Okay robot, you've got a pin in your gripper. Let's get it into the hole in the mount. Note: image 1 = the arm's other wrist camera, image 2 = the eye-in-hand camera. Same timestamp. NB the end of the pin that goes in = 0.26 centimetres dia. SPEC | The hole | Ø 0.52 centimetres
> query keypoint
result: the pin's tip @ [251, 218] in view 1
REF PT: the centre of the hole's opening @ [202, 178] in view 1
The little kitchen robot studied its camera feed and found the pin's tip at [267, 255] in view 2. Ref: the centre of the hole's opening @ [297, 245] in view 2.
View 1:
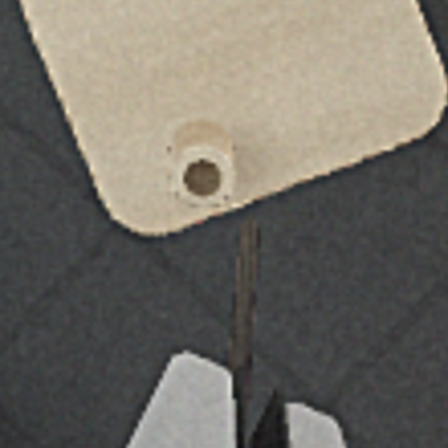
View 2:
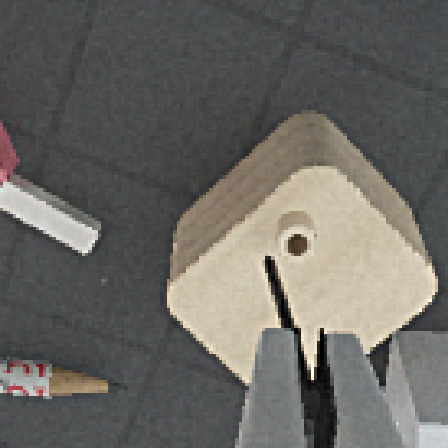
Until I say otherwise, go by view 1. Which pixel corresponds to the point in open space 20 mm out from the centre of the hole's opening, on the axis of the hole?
[206, 252]

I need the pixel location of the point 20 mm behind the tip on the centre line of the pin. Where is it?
[244, 294]

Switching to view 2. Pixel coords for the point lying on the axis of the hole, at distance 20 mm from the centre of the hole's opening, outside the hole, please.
[301, 284]

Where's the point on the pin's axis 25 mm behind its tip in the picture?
[282, 307]

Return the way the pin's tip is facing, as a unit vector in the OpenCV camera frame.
[-0.04, -0.52, 0.85]

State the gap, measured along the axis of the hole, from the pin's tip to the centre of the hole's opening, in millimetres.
6

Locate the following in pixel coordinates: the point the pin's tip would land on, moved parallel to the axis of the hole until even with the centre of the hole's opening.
[266, 244]

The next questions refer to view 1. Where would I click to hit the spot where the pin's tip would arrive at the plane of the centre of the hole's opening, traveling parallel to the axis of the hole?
[248, 197]

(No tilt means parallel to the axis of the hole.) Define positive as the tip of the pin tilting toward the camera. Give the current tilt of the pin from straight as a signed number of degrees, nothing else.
-2

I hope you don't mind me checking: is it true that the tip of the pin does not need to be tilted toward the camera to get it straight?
No

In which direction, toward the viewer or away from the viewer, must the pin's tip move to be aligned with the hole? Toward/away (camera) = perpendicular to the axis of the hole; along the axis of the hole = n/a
Toward

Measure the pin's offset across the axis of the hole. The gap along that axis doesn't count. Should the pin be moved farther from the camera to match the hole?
No

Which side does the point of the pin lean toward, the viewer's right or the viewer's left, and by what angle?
The viewer's right, 5°
